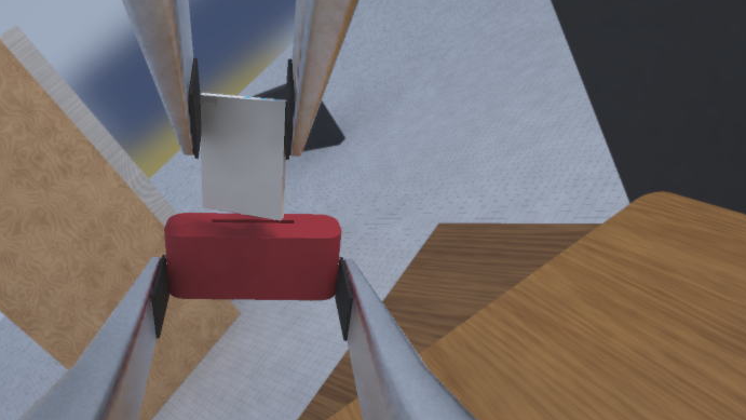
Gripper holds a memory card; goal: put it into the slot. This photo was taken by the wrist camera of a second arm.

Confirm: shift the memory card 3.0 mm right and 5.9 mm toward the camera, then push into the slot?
Not yet. That move goes the wrong way. Twist the memory card 22° counterclockwise, as seen from its rear end. Move the memory card 3.0 mm right and 5.9 mm away from the camera. Then push it straight in.
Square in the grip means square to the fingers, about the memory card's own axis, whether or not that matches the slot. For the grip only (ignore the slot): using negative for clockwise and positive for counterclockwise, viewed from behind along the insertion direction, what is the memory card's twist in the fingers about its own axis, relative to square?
-22°
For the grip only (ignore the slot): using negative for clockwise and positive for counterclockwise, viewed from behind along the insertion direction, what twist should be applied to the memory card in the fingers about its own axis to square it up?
22°
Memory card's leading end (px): [242, 212]
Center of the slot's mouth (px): [252, 220]
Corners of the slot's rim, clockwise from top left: [211, 218], [293, 219], [294, 223], [211, 222]
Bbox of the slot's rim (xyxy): [211, 218, 294, 223]
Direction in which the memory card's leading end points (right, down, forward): [-0.01, 0.90, 0.44]
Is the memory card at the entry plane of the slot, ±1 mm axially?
No
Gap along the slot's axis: 5.0 mm
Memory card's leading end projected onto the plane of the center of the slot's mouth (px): [242, 229]
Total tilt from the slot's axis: 0°
